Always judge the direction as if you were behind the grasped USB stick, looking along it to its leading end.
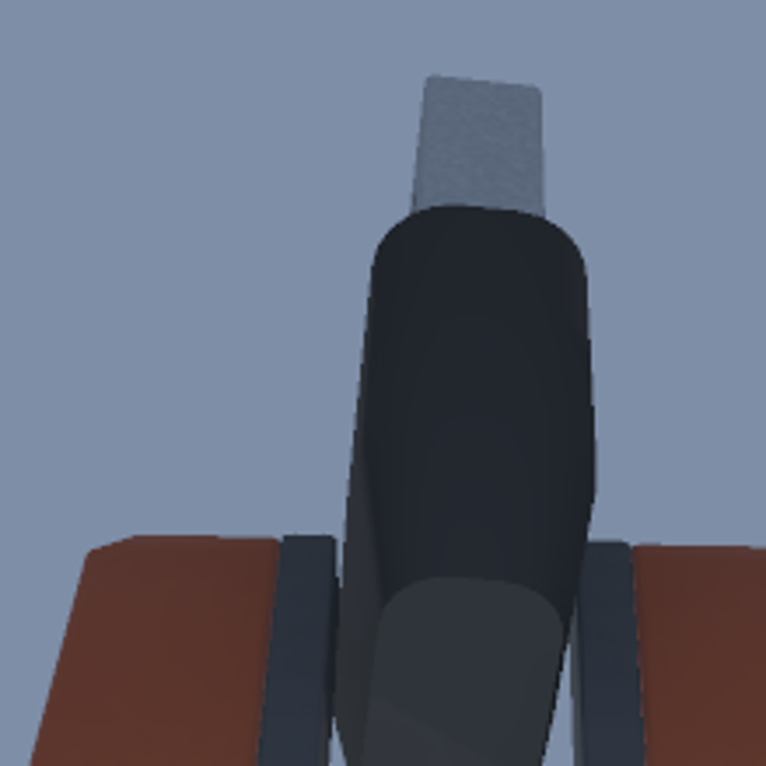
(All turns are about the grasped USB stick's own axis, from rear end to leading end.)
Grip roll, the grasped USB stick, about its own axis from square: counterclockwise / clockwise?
clockwise
